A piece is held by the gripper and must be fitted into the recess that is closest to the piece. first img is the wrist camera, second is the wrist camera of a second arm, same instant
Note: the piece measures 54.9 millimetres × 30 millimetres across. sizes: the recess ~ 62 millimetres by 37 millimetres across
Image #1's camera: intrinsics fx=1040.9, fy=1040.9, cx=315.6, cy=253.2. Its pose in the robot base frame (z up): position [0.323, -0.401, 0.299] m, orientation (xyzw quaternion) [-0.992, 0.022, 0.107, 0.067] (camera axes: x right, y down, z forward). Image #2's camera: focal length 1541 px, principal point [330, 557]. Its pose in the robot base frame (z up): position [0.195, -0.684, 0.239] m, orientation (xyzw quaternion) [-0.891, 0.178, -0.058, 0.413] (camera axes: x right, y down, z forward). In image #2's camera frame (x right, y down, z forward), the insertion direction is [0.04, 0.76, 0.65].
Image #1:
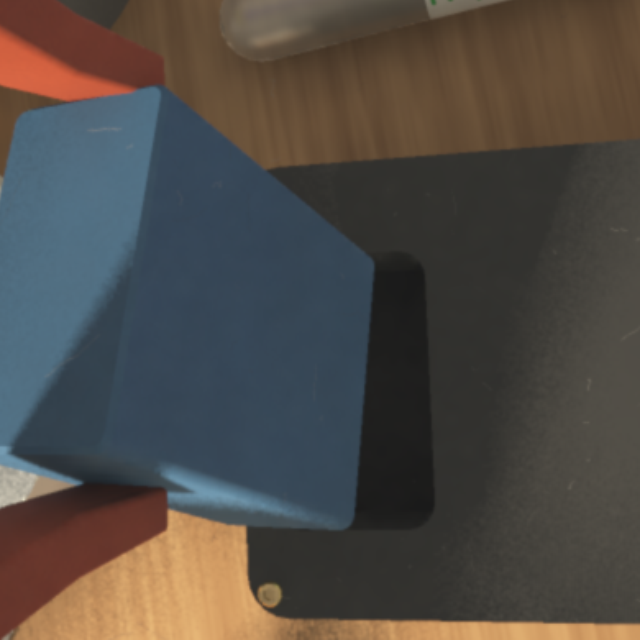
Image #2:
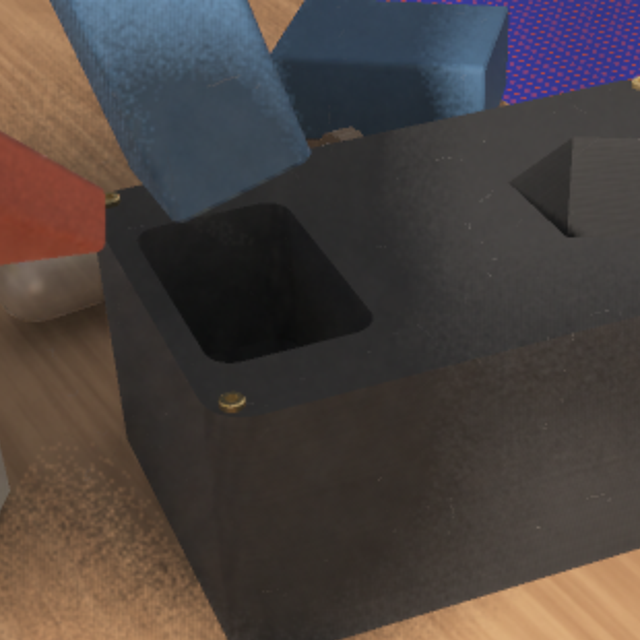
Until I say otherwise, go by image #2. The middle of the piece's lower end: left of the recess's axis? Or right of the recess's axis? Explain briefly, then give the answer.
Leading end at [216, 164], recess at [249, 277]
Gap along the axis ≈ 27.6 mm
Pushed straight in, it lands at [228, 281]
Its miss has a component of 21.7 px left
Scale that way ≈ 4.57 px/mm
Offset = 21.7 / 4.57 = 4.7 mm
=> Left
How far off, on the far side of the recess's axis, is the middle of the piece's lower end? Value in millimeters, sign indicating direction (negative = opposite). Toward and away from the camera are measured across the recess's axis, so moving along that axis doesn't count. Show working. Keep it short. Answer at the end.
Leading end at [216, 164], recess at [249, 277]
Gap along the axis ≈ 27.6 mm
Pushed straight in, it lands at [228, 281]
Its miss has a component of 2.5 px toward the camera
Scale that way ≈ 2.34 px/mm
Offset = 2.5 / 2.34 = 1.1 mm
=> -1.1
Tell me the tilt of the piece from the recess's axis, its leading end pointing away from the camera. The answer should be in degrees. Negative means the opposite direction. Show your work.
If it were straight, the piece would be seen about 64° from end-on
It's seen about 75° from end-on
Its back end leans 75 - 64 = 11° away from the camera, so its leading end points toward the camera
=> -11
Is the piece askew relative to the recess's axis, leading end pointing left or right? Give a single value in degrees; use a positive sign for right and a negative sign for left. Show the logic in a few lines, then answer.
Leading end at [216, 164]
30 mm back along its center line: [154, 26]
If it were straight, that would be at [202, 22]
The difference has a component of 48.8 px left
At about 5.11 px/mm, that's 48.8 / 5.11 = 9.5 mm
Its back end leans asin(9.5 / 30) = 18° that way, so its leading end points right
=> 18
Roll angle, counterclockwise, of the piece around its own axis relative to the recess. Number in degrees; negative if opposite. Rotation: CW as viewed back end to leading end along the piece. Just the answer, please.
-2
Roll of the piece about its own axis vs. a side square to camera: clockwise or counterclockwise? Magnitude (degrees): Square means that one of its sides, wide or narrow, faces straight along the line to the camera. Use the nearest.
6 deg counterclockwise
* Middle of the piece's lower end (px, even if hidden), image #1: [299, 388]
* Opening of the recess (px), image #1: [348, 389]
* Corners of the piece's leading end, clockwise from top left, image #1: [254, 270], [372, 259], [351, 526], [223, 521]
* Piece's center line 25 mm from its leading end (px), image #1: [234, 354]
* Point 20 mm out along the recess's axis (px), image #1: [330, 389]
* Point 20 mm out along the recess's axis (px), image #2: [242, 194]
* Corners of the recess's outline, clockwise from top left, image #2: [130, 232], [280, 198], [382, 326], [213, 368]
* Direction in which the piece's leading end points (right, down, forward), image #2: [0.37, 0.78, 0.49]
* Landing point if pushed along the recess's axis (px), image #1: [327, 389]
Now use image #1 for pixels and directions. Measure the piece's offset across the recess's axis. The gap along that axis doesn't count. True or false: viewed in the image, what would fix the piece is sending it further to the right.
True
